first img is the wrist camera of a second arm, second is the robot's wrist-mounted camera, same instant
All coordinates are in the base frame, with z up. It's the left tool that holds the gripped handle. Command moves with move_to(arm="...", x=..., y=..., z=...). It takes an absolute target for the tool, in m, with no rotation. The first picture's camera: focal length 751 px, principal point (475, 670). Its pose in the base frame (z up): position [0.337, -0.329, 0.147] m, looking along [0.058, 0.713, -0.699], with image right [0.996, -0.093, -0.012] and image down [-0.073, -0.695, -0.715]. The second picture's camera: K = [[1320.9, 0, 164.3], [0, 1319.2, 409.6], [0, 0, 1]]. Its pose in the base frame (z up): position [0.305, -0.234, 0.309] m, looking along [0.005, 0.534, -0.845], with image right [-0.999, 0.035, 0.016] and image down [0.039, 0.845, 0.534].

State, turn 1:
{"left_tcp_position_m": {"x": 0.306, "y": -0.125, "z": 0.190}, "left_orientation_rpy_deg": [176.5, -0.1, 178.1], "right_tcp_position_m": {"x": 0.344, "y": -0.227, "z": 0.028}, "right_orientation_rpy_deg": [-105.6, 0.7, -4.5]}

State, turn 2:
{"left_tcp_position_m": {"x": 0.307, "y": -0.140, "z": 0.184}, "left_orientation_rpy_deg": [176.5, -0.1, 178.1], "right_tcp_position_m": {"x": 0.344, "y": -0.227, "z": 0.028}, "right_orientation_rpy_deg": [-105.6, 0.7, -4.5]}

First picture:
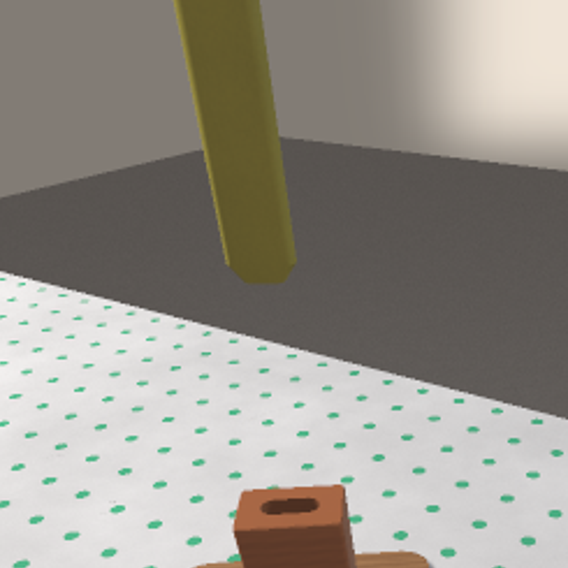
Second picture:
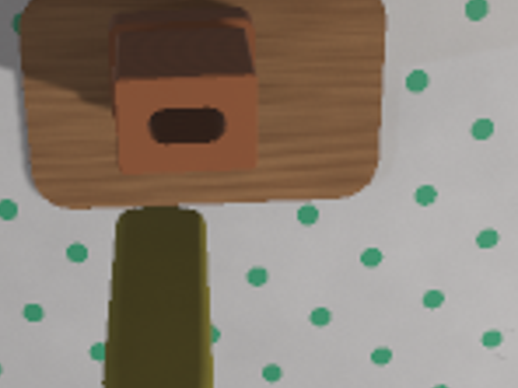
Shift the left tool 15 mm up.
move_to(arm="left", x=0.307, y=-0.140, z=0.199)
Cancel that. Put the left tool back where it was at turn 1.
move_to(arm="left", x=0.306, y=-0.125, z=0.190)
